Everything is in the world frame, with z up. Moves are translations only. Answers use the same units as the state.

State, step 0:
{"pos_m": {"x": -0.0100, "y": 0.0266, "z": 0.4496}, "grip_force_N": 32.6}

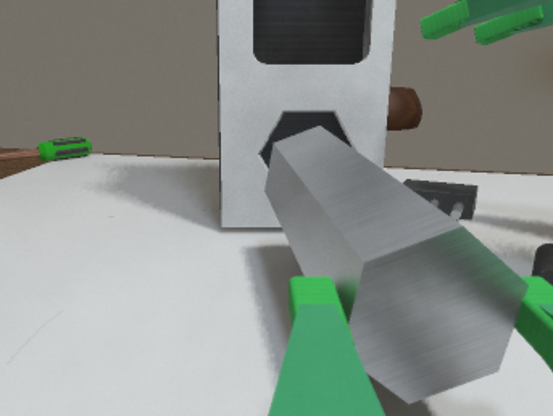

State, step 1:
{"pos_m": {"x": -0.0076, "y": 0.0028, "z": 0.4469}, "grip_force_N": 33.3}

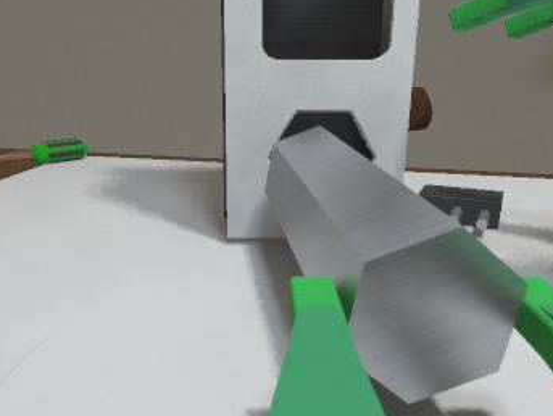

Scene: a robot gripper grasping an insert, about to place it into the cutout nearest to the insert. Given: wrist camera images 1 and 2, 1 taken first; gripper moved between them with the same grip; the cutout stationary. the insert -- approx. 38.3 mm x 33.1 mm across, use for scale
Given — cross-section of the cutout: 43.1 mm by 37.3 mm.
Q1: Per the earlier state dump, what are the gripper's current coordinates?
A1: {"x": -0.0076, "y": 0.0028, "z": 0.4469}
